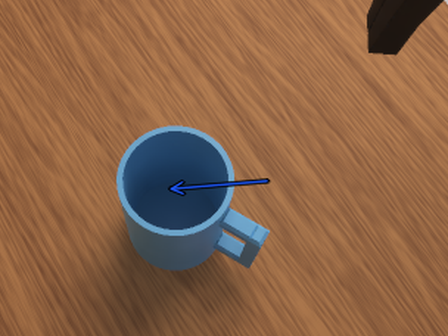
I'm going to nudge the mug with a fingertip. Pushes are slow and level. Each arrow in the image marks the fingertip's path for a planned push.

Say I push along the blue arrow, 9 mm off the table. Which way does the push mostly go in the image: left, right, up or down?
left

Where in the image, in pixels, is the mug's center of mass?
[183, 211]

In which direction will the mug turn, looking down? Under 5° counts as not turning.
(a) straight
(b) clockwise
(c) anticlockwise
c
